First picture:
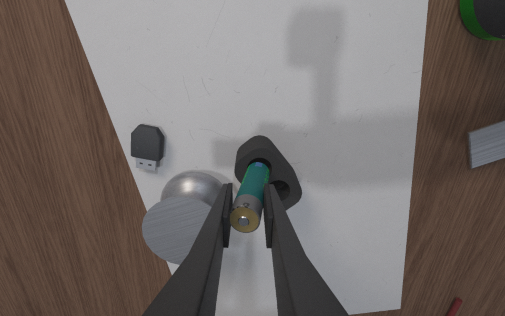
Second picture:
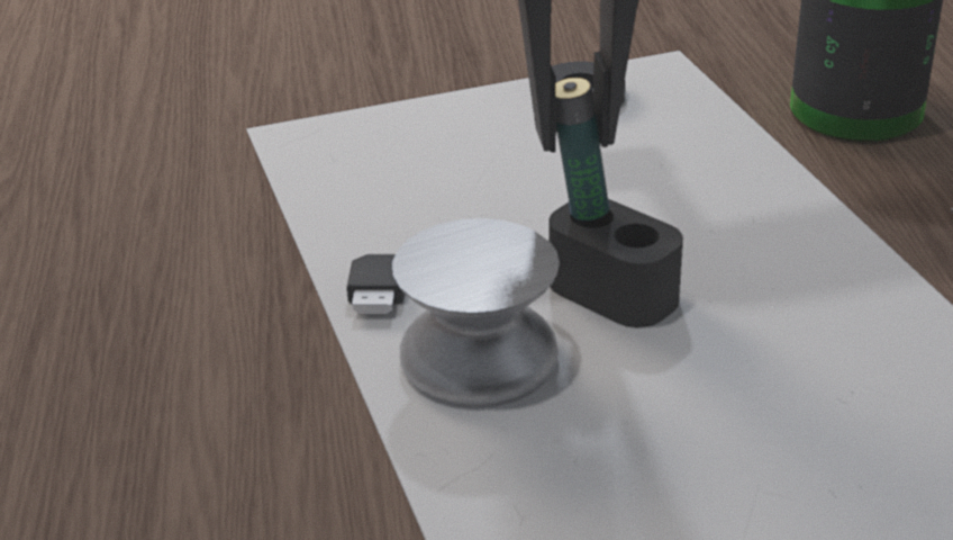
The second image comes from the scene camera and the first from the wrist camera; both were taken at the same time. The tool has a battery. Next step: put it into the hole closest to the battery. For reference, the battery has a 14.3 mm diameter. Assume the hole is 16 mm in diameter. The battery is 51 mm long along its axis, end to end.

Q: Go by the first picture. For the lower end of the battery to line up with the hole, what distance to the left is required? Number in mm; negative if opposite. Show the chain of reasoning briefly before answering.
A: Tip at (258, 172), hole at (259, 169)
Gap along the axis ≈ 3.2 mm
Pushed straight in, it lands at (257, 170)
Its miss has a component of 1.6 px to the left
Scale that way ≈ 1.58 px/mm
Offset = 1.6 / 1.58 = 1.0 mm
Final answer: -1.0
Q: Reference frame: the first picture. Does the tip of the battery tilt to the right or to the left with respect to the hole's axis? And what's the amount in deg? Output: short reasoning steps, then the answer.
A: Tip at (258, 172)
50 mm back along its center line: (244, 220)
If it were straight, that would be at (261, 221)
The difference has a component of 17.4 px to the left
At about 2.29 px/mm, that's 17.4 / 2.29 = 7.6 mm
Its tail end leans asin(7.6 / 50) = 9° that way, so its tip points to the right
Final answer: right, 9°
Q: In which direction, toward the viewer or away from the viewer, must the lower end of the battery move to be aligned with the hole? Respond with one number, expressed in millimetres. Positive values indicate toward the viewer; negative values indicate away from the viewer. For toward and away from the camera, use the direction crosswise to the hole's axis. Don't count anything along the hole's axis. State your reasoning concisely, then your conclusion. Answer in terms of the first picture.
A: The first picture: tip at (258, 172), hole at (259, 169)
The second picture: tip at (590, 210), hole at (592, 216)
Let g be the gap along the axis, d the offset away from the first picture's camera, and s the offset to the right in the first picture
s ≈ -1.0 mm
In the first picture it looks 2.0 mm out along the axis: 0.41 g + 0.91 d + 0.01 s = 2.0
In the second picture it looks 2.2 mm out along the axis: 0.85 g - 0.5 d + 0.17 s = 2.2
Solving: g = 3.2 mm, d = 0.8 mm
Final answer: 0.8
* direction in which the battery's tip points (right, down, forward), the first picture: [0.15, -0.38, 0.91]
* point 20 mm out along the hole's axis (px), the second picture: (593, 168)
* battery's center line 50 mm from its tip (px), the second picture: (570, 87)
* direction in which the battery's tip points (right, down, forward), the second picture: [0.18, 0.80, 0.57]
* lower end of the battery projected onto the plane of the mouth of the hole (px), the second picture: (589, 217)
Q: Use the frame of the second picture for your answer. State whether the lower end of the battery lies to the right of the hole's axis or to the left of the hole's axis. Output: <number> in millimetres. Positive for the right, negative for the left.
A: -0.8
